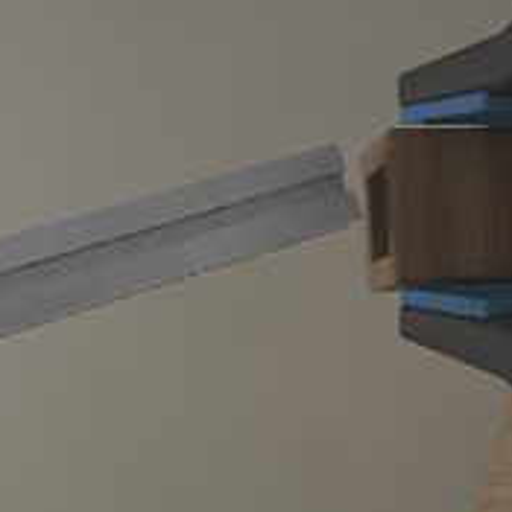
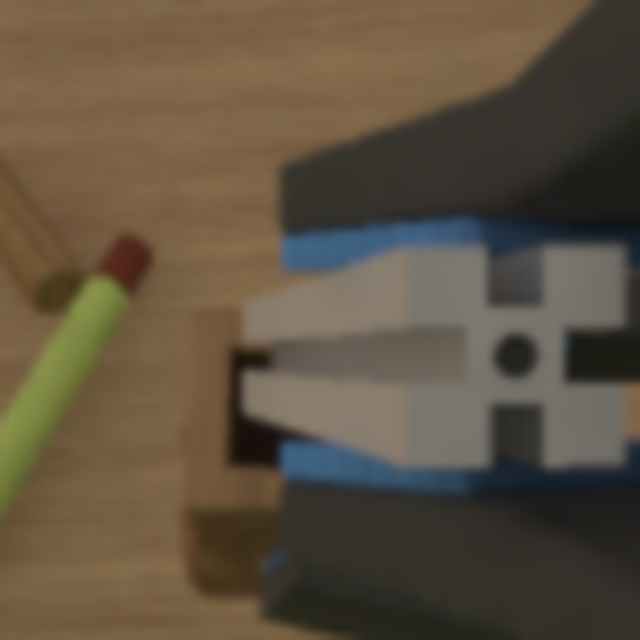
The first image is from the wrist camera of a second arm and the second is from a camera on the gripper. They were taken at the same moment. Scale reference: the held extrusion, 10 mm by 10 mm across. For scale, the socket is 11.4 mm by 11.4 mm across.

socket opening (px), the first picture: x=377, y=214
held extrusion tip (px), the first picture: x=339, y=187
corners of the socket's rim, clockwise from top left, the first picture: x=366, y=178, x=383, y=164, x=389, y=254, x=370, y=261
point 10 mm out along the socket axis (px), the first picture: x=300, y=217
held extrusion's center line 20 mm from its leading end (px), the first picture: x=188, y=233
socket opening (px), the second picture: x=290, y=408
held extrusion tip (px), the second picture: x=297, y=357
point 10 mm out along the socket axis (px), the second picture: x=289, y=380
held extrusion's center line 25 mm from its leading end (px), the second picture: x=323, y=357
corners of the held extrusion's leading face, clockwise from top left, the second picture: x=242, y=303, x=350, y=303, x=351, y=410, x=243, y=411
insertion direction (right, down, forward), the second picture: [-0.07, 0.28, 0.96]
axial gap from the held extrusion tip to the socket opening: 5 mm
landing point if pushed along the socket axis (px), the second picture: x=297, y=371
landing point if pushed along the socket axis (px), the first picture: x=376, y=186

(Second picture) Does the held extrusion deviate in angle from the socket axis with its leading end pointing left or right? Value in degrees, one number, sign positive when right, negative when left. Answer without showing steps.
-5

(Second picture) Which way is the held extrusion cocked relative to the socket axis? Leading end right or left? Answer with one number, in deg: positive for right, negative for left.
-5

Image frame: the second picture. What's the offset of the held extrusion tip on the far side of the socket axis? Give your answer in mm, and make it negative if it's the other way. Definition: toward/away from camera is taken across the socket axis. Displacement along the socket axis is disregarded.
+4

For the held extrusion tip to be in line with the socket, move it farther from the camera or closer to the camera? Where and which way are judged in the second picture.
closer

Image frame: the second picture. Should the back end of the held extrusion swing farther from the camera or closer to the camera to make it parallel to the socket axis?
farther

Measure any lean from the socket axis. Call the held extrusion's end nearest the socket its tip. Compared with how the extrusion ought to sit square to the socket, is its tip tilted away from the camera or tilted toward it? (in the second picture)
Away from the camera
